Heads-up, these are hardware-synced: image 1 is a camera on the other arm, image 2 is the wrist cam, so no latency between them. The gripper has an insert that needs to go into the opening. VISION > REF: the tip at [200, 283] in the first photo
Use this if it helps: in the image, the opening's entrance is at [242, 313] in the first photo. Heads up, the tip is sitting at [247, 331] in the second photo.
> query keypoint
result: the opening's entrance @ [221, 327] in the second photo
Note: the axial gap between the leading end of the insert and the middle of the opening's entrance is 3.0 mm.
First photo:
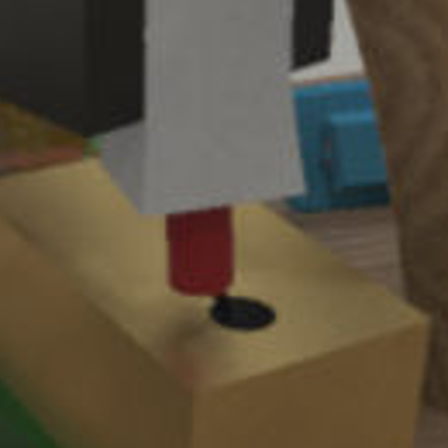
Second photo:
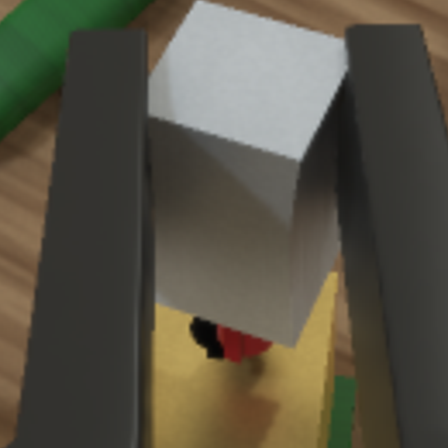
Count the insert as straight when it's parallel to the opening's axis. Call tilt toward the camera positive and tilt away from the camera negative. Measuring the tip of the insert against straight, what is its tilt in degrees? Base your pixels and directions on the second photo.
-6°

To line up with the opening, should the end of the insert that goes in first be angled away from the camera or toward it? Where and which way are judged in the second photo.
toward

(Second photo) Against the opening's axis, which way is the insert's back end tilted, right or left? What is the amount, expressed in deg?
1 degree right

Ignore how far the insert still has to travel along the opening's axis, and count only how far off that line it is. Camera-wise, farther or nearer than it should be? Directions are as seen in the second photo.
Nearer

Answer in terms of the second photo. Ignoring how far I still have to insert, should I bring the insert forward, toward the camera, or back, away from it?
I should bring it back.

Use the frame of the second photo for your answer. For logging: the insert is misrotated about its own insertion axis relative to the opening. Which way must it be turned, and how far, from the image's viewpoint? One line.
counterclockwise 15 degrees

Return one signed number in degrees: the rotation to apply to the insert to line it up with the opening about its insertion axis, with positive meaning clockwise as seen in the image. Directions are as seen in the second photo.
-15
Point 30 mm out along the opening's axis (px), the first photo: [266, 29]
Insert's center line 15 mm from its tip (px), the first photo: [198, 141]
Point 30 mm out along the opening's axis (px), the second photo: [212, 125]
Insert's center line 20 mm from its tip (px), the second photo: [247, 214]
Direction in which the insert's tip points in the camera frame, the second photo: [0.01, 0.65, 0.76]
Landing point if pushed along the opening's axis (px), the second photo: [248, 349]
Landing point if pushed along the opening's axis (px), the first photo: [198, 309]

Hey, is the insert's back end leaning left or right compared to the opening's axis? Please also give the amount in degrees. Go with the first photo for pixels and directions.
5 degrees left
